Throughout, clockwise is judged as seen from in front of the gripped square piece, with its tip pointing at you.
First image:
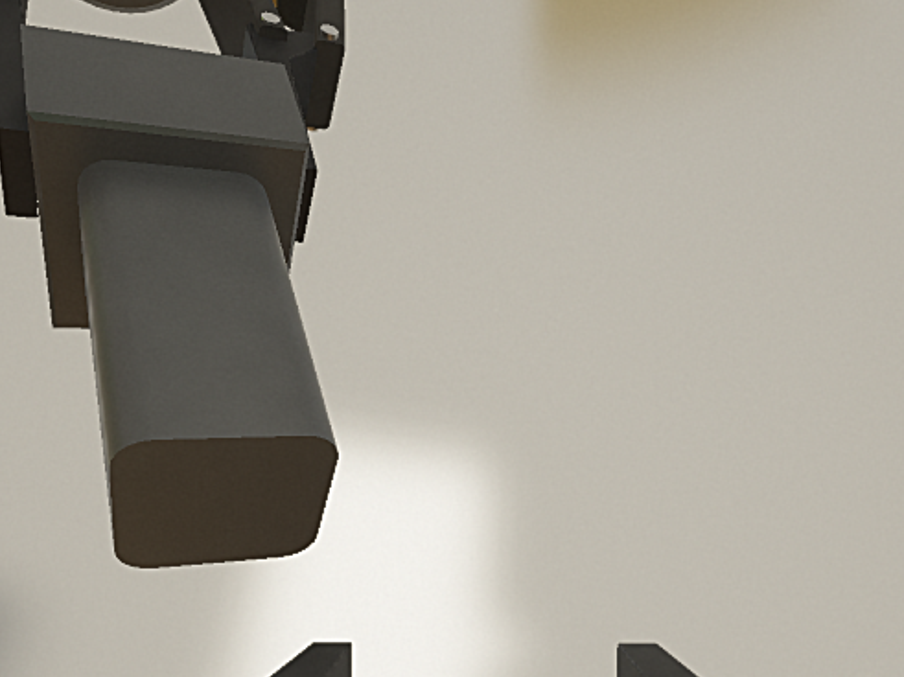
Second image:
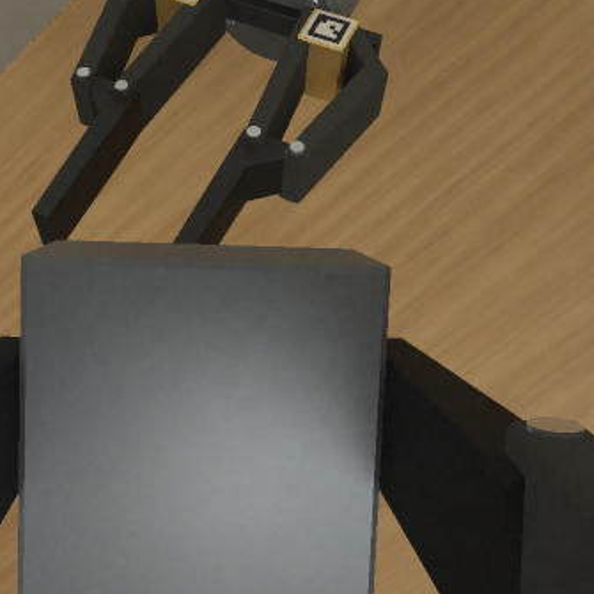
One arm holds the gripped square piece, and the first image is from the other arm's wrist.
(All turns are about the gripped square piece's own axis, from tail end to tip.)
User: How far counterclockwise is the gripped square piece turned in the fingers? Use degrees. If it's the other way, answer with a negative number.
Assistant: +2
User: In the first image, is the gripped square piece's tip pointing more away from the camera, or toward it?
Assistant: Toward
